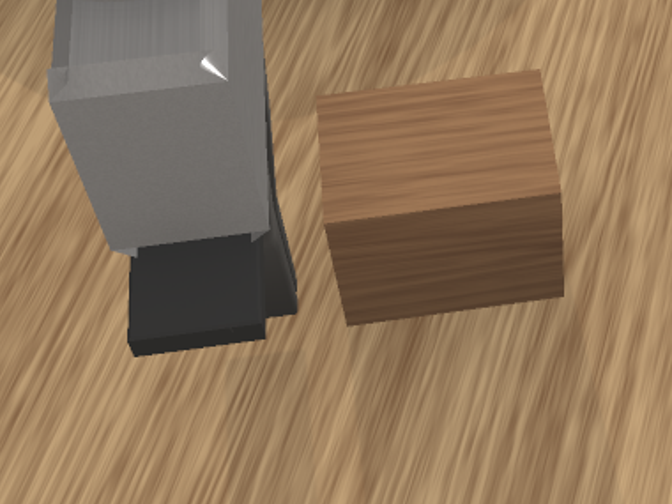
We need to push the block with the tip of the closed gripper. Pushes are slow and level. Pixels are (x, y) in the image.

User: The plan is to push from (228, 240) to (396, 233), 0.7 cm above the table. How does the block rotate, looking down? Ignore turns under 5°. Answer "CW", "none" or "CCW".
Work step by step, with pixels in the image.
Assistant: In the image, it goes mostly right.
The center of mass is at (442, 198). Projected to the push's height, it's at (447, 232).
The push's line passes through the center of mass.
Pushing right, through the center of mass, slides it with almost no turn.
Answer: none
